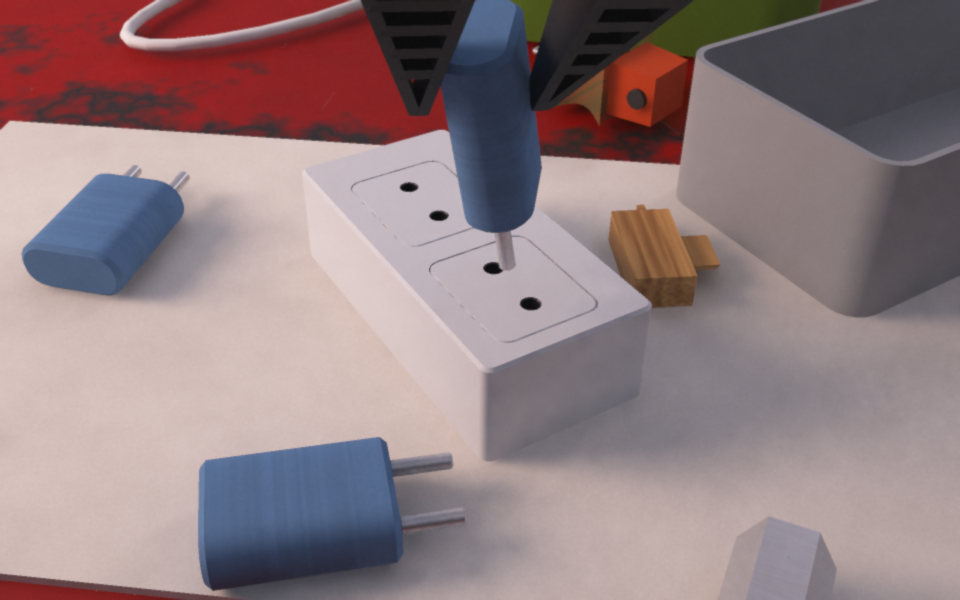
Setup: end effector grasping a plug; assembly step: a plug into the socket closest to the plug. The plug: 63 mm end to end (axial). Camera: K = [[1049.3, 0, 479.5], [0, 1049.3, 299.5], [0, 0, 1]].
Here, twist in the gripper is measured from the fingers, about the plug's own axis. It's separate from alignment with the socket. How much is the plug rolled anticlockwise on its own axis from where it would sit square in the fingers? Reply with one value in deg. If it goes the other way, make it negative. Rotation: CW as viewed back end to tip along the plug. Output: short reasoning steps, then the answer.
Across its tip, its midline runs from [504, 244] to [520, 243]
Square in the fingers, that would run from [505, 246] to [519, 241]
So it's rolled about 26° clockwise
Answer: -26
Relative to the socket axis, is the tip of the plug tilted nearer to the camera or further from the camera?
Further
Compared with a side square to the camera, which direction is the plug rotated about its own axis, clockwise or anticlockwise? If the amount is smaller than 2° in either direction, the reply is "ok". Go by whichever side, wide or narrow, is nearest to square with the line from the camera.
Clockwise
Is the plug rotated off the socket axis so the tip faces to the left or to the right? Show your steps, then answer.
Tip at [512, 243]
50 mm back along its center line: [487, 80]
If it were straight, that would be at [518, 72]
The difference has a component of 30.2 px to the left
At about 4.18 px/mm, that's 30.2 / 4.18 = 7.2 mm
Its back end leans asin(7.2 / 50) = 8° that way, so its tip points to the right
Answer: Right
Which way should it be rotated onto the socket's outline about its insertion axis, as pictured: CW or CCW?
CCW
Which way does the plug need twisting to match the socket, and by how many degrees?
Counterclockwise, 40°
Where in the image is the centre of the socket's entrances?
[511, 285]
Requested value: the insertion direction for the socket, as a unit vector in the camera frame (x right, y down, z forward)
[-0.01, 0.79, 0.61]
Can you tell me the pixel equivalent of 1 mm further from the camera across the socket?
2.2
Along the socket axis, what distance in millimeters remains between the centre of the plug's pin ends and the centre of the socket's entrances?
14.0 mm
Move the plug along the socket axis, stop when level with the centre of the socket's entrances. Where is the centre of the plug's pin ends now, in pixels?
[511, 285]
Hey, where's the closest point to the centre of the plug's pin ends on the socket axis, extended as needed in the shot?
[513, 244]
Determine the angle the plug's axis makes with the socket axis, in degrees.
9°
